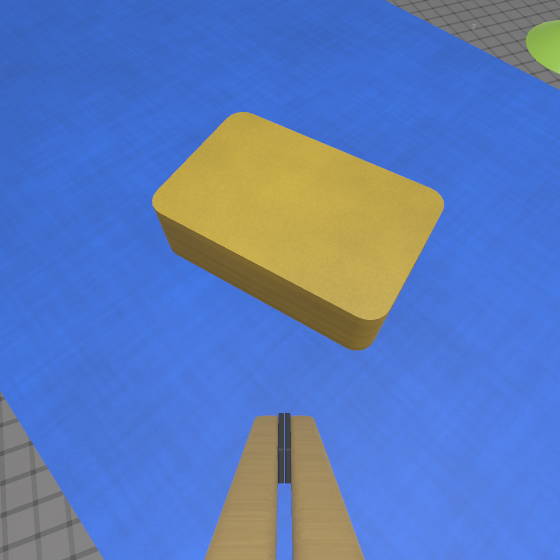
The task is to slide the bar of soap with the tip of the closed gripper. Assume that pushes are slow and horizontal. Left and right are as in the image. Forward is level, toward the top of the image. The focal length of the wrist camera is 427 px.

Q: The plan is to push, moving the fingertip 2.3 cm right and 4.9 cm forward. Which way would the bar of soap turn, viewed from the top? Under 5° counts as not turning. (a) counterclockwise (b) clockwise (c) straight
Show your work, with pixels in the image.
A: The push goes from [284, 428] to [354, 273].
In the image, it goes mostly up.
The center of mass is at [296, 223].
The push's line passes right of the center of mass.
Pushing up, right of the center of mass, turns it counterclockwise.
Answer: a
